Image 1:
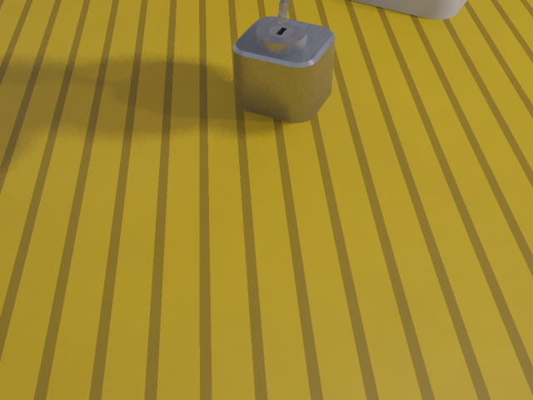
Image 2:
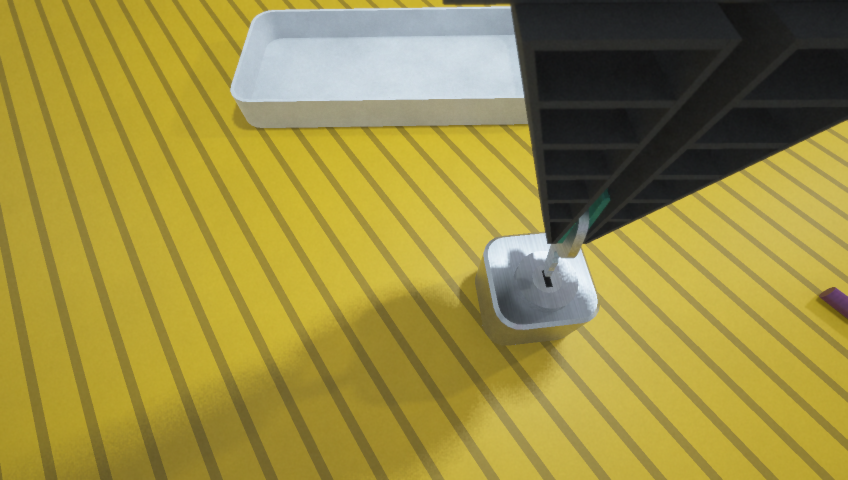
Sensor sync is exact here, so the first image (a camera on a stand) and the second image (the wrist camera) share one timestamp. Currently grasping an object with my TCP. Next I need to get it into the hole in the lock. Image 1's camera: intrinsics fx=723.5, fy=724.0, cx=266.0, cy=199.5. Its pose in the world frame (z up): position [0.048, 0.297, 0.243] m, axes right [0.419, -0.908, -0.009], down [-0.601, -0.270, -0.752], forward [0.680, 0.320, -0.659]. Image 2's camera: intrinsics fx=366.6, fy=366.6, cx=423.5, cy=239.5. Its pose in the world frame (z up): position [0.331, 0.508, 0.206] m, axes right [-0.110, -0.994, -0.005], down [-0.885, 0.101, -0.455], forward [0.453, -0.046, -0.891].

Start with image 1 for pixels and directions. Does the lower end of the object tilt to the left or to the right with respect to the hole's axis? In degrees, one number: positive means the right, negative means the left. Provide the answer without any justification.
-10.2
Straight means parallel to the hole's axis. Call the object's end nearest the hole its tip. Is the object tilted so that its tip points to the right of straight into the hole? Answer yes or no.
no
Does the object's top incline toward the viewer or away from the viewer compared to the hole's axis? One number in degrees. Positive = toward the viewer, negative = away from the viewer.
-17.0
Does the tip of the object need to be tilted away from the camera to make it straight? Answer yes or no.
yes
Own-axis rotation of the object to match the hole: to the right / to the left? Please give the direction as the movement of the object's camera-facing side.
right
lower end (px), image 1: (280, 23)
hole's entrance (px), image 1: (281, 31)
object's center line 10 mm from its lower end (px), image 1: (283, 5)
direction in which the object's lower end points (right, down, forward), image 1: [-0.17, 0.90, 0.41]
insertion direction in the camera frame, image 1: [0.01, 0.75, 0.66]
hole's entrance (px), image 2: (547, 278)
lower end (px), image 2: (547, 274)
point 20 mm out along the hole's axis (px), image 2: (561, 261)
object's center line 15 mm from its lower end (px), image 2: (555, 251)
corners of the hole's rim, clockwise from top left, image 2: (541, 270), (548, 269), (553, 286), (546, 287)
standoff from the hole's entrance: 4.4 mm
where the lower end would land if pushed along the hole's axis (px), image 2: (544, 278)
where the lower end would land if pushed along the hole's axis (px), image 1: (279, 30)
